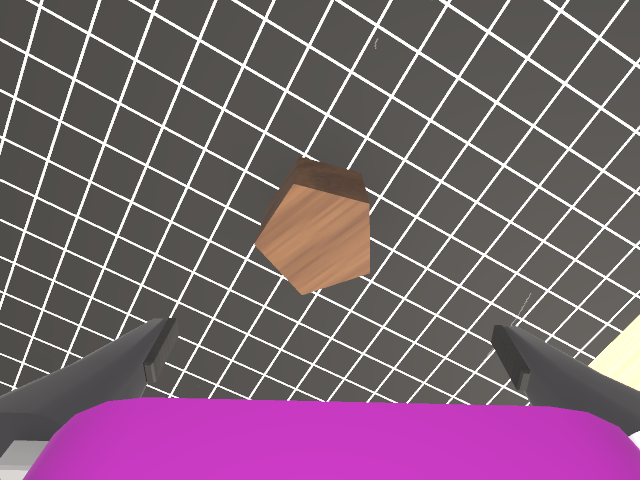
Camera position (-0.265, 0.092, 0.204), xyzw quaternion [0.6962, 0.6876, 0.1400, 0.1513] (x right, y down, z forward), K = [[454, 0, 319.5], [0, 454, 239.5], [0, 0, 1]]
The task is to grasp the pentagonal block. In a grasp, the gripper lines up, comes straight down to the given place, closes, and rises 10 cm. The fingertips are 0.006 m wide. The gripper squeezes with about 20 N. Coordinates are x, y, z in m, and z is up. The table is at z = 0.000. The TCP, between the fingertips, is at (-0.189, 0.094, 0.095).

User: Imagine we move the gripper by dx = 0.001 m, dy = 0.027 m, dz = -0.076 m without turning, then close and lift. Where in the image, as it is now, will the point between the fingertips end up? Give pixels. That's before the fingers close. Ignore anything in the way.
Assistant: (393, 231)

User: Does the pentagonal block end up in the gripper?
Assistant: No

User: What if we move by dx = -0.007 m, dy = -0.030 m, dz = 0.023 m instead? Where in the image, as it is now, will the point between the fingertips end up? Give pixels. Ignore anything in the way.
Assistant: (210, 363)

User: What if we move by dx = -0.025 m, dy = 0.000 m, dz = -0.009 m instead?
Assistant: (334, 238)
